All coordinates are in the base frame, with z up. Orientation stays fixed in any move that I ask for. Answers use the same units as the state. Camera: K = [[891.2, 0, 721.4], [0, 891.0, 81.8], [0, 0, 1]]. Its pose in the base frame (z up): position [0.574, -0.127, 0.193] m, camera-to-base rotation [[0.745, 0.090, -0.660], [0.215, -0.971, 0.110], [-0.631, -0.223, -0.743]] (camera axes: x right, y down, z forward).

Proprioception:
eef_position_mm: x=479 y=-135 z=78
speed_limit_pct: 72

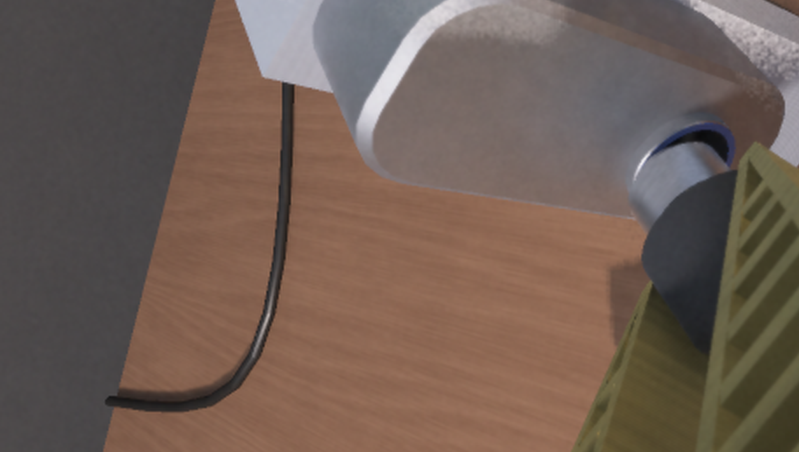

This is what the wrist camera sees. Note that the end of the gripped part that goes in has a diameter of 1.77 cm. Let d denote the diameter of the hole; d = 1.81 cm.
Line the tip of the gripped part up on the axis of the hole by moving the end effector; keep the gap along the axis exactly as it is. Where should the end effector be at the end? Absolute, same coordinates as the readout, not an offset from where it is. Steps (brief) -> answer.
Now at x=479 y=-135 z=78
Move by x=0 y=0 z=-6
x: 479 + 0 = 479
y: -135 + 0 = -135
z: 78 - 6 = 72
Final answer: x=479 y=-135 z=72

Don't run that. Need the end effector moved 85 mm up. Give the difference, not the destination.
x=0 y=0 z=85

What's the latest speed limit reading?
72%
